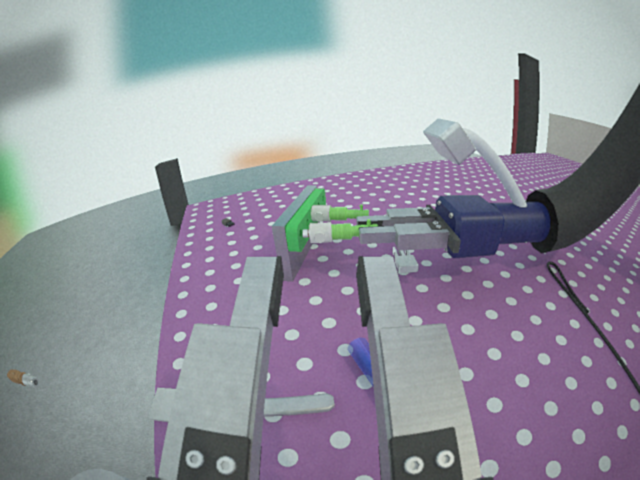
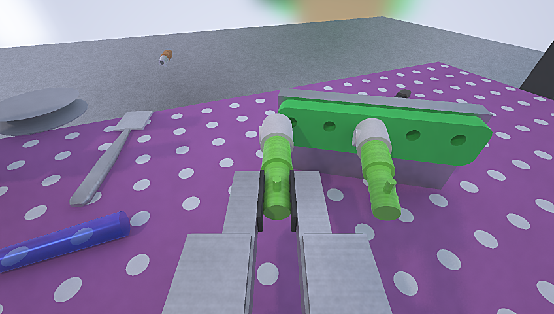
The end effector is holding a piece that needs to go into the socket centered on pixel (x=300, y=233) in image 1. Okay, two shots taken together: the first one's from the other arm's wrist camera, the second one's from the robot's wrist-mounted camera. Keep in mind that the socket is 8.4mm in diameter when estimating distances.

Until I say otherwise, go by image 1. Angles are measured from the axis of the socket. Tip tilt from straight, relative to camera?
10° toward the camera.

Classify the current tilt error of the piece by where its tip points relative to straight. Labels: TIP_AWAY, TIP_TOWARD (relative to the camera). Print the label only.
TIP_TOWARD

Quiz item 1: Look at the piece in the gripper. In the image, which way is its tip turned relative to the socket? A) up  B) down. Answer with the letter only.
B

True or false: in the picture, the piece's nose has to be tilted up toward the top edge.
True

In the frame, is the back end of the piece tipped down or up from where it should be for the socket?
up

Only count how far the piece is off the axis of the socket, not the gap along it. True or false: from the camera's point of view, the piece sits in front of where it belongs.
True

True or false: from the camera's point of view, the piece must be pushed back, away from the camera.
True

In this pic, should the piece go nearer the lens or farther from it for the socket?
Farther
